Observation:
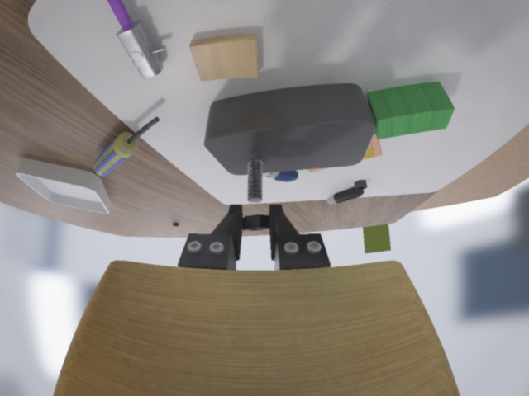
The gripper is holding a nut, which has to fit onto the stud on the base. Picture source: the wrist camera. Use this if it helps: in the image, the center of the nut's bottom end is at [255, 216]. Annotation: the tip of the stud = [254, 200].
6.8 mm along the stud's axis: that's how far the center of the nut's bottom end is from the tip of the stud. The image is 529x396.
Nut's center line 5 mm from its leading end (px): [256, 226]
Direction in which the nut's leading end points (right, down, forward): [-0.09, -0.96, 0.25]
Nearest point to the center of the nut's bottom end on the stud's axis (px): [254, 213]
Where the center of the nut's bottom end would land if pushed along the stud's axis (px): [255, 204]
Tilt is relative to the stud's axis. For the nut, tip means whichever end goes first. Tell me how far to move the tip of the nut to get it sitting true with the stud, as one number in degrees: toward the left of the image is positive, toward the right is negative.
-5°
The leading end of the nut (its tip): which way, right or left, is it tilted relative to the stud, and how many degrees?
Left, 5°
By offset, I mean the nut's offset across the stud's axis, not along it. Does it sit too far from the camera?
Yes.
